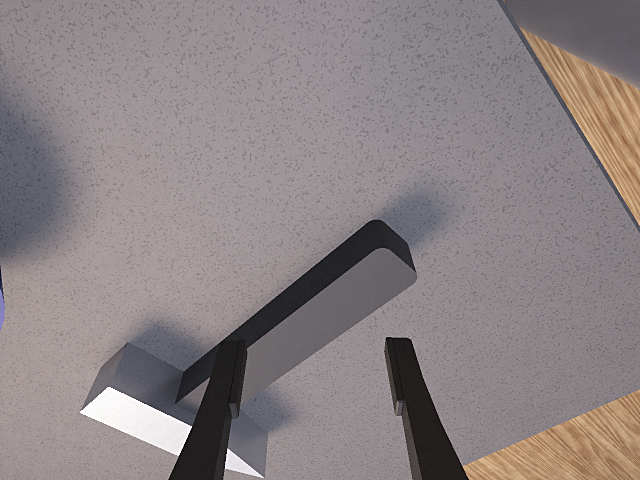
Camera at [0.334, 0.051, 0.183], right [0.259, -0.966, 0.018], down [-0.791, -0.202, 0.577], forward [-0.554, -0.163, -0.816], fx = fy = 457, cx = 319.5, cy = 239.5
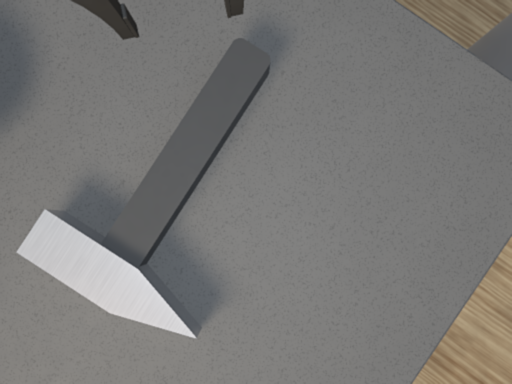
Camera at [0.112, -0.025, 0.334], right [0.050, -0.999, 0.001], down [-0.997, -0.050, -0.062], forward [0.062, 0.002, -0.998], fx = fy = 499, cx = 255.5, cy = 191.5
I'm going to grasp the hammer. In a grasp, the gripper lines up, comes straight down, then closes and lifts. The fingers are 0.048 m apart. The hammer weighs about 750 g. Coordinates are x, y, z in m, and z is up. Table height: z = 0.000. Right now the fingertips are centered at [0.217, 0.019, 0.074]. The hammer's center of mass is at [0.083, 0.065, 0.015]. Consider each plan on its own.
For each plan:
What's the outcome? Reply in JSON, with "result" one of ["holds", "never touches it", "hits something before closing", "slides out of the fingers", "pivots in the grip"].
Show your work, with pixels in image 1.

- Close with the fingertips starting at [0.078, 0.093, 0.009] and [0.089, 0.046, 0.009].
Open fingertips: [139, 394] and [219, 395]
Their height above the table: 0.009 m
Way in: a finger hits the hammer at [128, 430].
Answer: {"result": "hits something before closing"}

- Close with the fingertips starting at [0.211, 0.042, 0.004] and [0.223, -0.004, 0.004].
Open fingertips: [263, 232] and [365, 231]
Their height above the table: 0.004 m
Way in: a finger hits the hammer at [372, 260].
Answer: {"result": "hits something before closing"}
